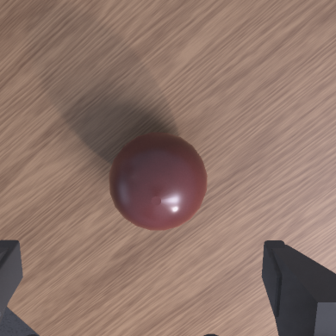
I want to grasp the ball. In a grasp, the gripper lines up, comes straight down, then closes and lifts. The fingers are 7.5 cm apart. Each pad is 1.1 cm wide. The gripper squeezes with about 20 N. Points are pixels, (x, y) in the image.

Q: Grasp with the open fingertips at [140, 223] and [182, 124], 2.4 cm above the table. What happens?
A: It's held firmly, and lifts cleanly.
